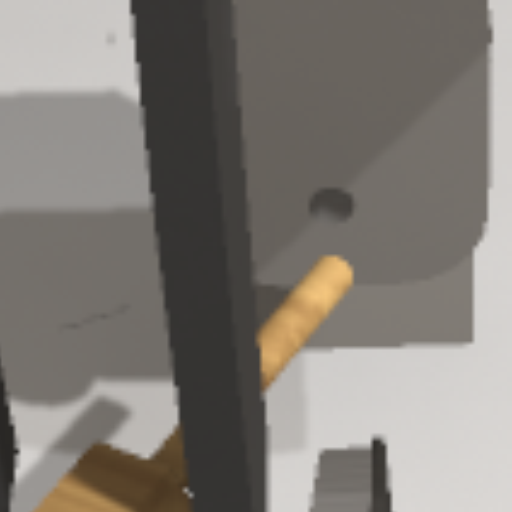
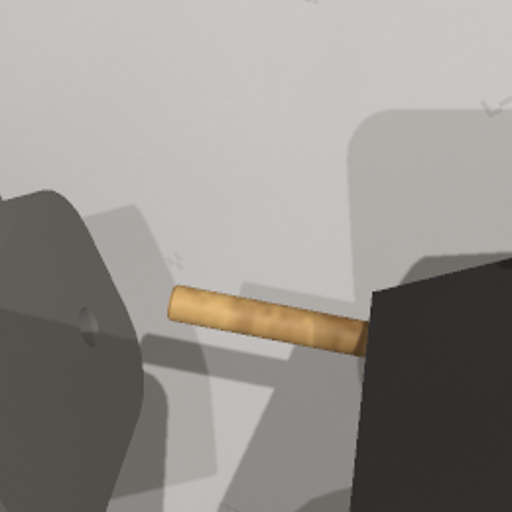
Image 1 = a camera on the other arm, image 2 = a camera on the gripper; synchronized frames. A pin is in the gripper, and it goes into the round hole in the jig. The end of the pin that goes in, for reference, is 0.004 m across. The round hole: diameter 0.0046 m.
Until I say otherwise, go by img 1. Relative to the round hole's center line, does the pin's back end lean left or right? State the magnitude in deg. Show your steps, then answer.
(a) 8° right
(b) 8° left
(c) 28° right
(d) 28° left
Tip at (336, 270)
30 mm back along its center line: (174, 465)
If it were straight, that would be at (341, 497)
The difference has a component of 167.6 px left
At about 11.86 px/mm, that's 167.6 / 11.86 = 14.1 mm
Its back end leans asin(14.1 / 30) = 28° that way, so its tip points right
Answer: d
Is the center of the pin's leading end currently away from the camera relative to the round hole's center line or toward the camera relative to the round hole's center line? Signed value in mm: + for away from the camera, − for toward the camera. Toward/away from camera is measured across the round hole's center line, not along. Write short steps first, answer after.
Img 1: tip at (336, 270), round hole at (331, 206)
Img 2: tip at (170, 301), round hole at (89, 327)
Let g be the gap along the axis, d the offset away from img 1's camera, and s the offset to the right in img 1
s ≈ 0.4 mm
In img 1 it looks 6.2 mm out along the axis: 0.61 g + 0.79 d = 6.2
In img 2 it looks 8.9 mm out along the axis: 0.91 g + 0.36 d - 0.19 s = 8.9
Solving: g = 9.7 mm, d = 0.3 mm
Answer: 0.3
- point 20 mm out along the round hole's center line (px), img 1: (333, 338)
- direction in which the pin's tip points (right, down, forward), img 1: [0.38, -0.46, 0.80]
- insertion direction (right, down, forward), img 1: [-0.10, -0.53, 0.84]
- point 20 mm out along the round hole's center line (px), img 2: (260, 284)
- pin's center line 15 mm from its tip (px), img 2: (306, 328)
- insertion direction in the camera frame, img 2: [-0.96, 0.24, 0.13]
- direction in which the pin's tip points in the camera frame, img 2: [-0.98, -0.20, -0.08]
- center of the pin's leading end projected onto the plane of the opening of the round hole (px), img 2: (88, 322)
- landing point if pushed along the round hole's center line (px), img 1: (335, 208)
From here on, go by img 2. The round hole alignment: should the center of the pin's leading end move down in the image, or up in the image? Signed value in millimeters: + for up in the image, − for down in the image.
-0.5
